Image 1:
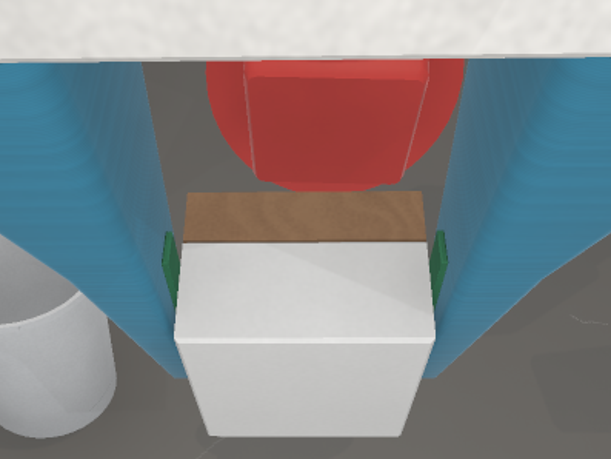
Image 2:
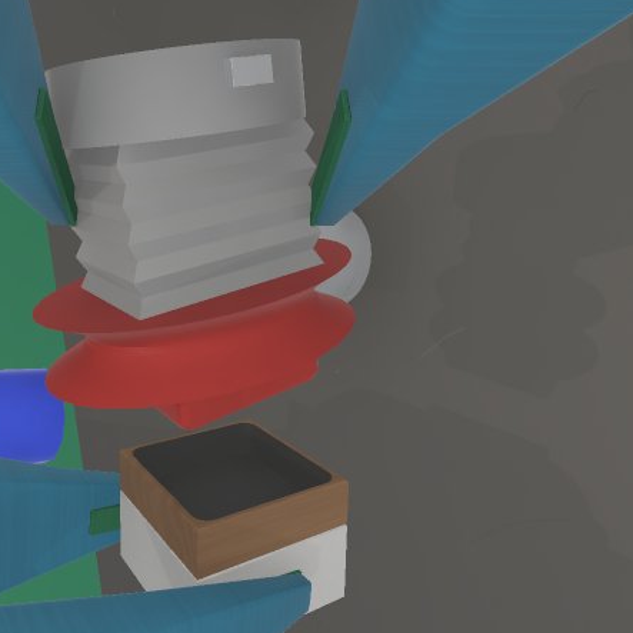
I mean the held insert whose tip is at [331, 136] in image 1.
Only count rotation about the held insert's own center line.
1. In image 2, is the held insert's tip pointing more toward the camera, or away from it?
Away

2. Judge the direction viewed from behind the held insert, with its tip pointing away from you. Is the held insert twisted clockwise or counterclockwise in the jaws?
Counterclockwise

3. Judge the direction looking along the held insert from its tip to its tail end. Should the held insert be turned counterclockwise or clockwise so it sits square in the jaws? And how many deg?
Counterclockwise, 31°

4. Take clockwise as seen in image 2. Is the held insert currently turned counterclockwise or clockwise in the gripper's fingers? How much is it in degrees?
Counterclockwise, 31°

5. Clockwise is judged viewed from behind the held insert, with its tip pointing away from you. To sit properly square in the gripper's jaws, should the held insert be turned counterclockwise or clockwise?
Clockwise
